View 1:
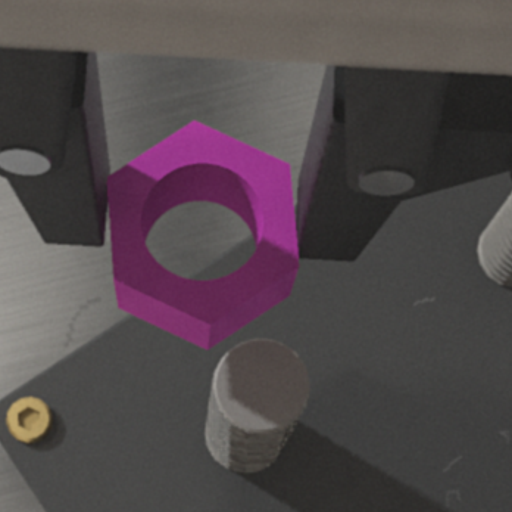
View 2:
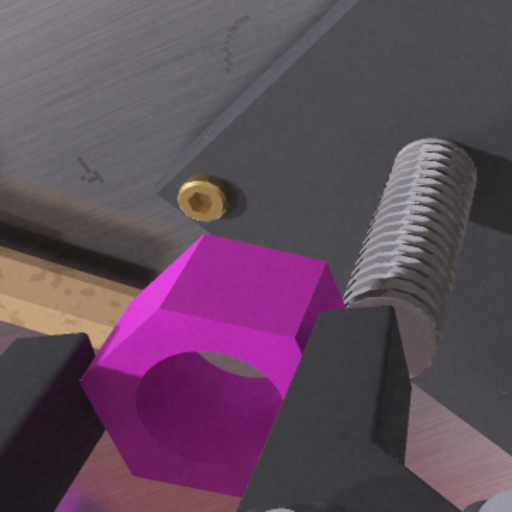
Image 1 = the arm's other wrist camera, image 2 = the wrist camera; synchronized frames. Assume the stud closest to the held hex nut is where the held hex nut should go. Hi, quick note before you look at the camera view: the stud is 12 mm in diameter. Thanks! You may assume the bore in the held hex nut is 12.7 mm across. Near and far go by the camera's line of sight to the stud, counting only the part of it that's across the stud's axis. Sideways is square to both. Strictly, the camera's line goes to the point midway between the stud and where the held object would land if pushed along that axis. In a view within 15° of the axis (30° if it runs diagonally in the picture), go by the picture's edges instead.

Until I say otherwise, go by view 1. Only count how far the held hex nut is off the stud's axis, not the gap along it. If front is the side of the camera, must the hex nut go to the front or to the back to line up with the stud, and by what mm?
To the front, 11 mm.
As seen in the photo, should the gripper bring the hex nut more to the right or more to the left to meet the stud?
It should bring it more to the right.
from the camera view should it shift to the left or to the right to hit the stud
to the right
